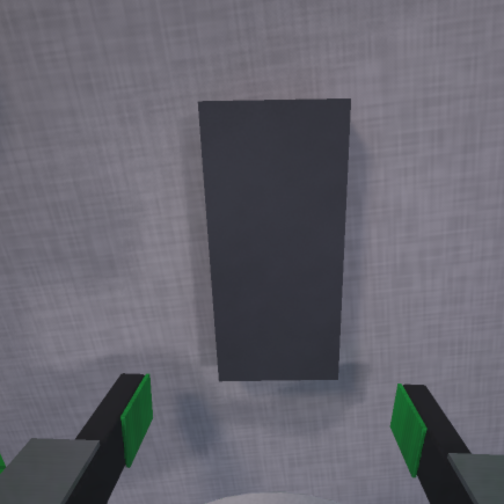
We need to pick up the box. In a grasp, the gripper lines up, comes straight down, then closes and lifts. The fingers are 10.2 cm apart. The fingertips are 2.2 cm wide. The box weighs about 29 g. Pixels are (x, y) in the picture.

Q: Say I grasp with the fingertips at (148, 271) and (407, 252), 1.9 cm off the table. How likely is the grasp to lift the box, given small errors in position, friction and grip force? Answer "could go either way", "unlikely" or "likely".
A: could go either way
